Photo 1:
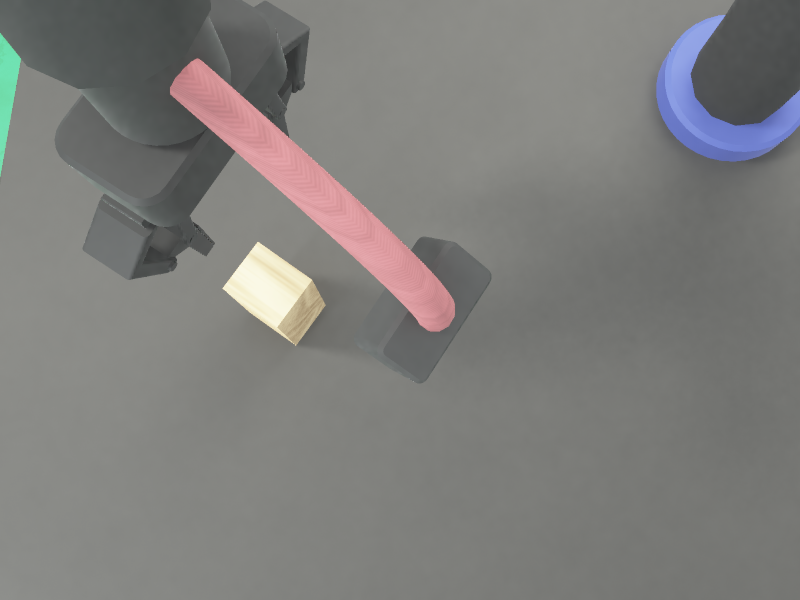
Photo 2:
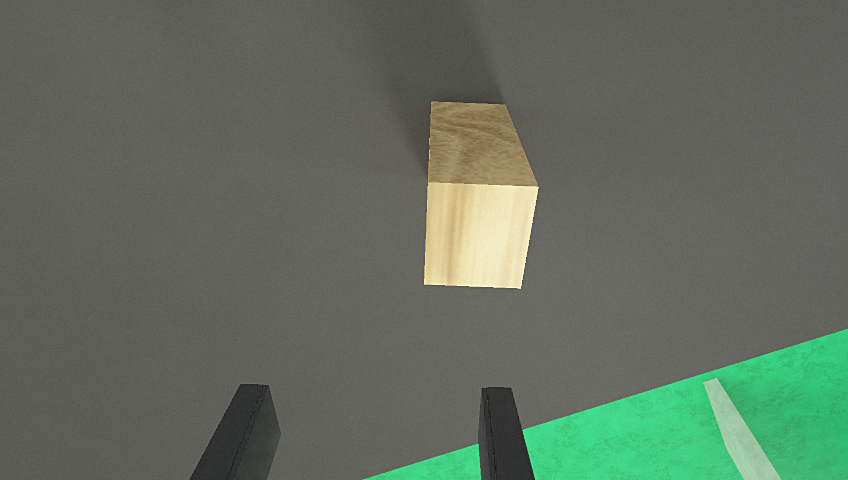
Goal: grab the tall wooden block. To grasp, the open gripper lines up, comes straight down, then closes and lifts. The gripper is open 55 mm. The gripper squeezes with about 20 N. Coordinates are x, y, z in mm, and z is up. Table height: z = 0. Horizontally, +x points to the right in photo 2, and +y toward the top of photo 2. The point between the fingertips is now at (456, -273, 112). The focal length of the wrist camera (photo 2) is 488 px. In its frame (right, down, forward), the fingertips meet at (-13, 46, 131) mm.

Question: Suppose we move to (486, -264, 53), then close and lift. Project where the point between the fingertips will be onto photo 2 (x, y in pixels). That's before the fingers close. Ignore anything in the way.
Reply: (474, 261)

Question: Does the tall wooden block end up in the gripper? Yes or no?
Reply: Yes

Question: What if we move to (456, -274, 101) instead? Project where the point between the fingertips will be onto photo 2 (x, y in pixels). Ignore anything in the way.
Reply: (381, 384)

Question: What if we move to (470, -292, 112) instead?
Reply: (428, 454)
